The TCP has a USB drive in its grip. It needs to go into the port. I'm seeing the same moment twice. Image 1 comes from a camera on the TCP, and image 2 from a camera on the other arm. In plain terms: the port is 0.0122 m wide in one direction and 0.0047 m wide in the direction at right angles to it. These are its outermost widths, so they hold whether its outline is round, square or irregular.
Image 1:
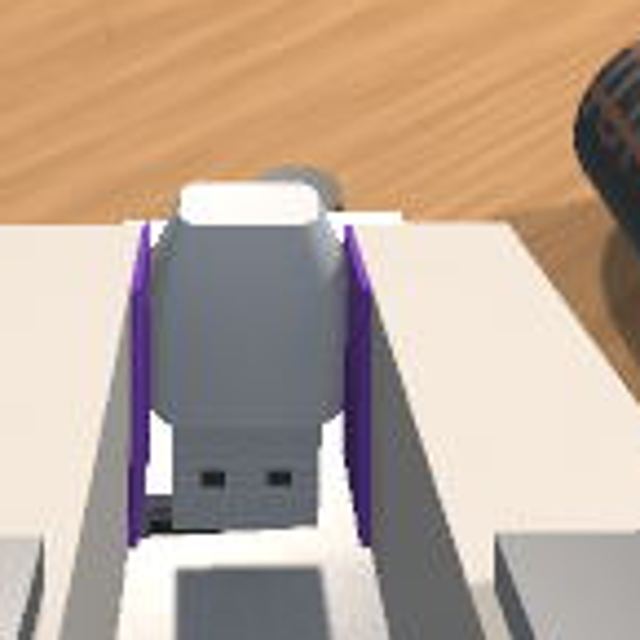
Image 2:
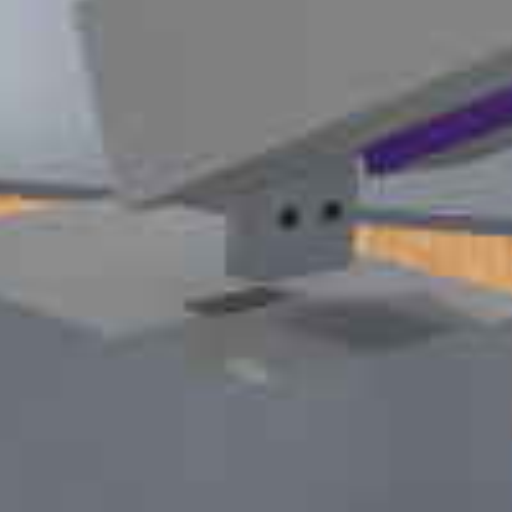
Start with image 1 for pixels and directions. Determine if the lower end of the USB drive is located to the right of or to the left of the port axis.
right
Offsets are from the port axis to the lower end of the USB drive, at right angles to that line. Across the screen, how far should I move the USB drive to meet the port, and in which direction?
3 mm to the left
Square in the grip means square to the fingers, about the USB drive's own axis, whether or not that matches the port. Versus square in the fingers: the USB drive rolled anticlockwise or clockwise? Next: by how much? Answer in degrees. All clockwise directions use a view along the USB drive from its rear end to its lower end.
0°
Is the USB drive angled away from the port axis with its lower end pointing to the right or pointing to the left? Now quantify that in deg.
0°
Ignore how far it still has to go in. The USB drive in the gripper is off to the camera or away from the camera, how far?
To the camera, 3 mm.
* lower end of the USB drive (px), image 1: (244, 510)
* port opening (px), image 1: (205, 512)
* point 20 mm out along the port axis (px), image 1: (205, 324)
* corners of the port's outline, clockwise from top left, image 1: (132, 495), (274, 487), (279, 529), (133, 538)
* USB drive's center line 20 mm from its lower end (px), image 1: (247, 317)
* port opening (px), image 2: (241, 299)
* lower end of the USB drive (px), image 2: (289, 270)
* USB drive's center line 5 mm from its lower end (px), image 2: (292, 217)
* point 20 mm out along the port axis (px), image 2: (252, 83)
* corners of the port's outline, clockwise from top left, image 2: (175, 304), (269, 284), (306, 295), (211, 316)
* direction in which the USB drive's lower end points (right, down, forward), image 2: [-0.03, 0.97, 0.24]
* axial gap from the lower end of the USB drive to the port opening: 3 mm
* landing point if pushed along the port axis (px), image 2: (287, 301)
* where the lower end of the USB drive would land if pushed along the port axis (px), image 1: (244, 536)
